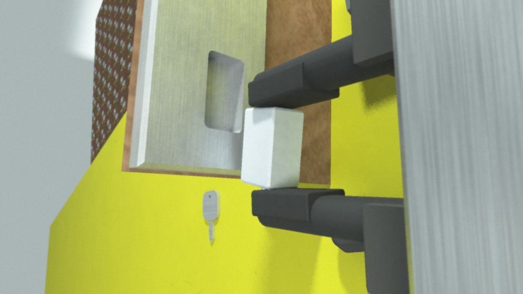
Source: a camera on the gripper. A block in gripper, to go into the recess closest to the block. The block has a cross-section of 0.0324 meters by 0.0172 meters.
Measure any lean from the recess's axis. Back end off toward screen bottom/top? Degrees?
Toward screen bottom, 8°
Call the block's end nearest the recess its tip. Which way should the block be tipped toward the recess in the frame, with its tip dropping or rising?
dropping
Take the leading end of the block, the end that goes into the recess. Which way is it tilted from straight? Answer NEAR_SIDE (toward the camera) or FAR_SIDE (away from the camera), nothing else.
FAR_SIDE
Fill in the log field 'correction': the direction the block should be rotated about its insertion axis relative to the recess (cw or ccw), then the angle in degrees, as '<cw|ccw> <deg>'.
cw 5
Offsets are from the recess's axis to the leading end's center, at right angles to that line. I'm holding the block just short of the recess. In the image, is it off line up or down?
down
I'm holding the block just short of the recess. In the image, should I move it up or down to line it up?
up
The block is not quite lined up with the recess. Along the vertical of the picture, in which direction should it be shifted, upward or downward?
Upward
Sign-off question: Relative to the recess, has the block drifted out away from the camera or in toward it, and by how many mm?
Out away from the camera, 6 mm
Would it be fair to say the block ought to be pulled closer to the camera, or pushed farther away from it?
pulled
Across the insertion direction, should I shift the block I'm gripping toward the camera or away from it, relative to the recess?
I should shift it toward the camera.
